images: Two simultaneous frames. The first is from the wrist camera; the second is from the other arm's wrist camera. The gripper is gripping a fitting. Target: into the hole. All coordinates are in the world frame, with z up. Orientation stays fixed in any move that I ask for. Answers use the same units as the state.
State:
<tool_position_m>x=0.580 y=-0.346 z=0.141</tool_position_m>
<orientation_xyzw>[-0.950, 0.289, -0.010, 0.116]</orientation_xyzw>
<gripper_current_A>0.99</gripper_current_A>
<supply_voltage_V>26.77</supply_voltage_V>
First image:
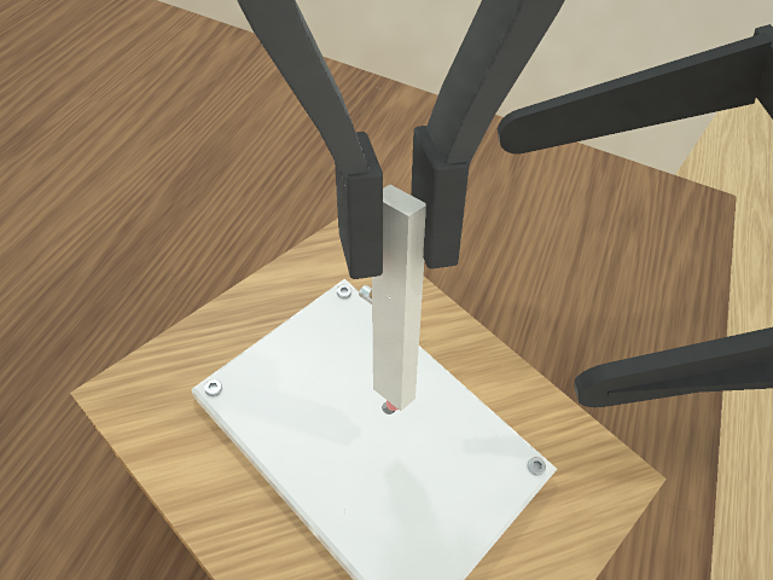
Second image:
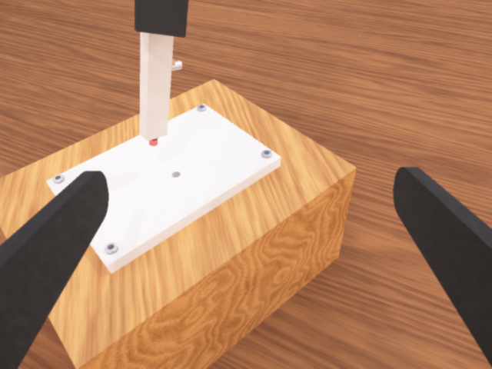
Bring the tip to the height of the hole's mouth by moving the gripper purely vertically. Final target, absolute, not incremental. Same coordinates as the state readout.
x=0.580 y=-0.346 z=0.121
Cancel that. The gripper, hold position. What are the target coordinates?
x=0.580 y=-0.346 z=0.141
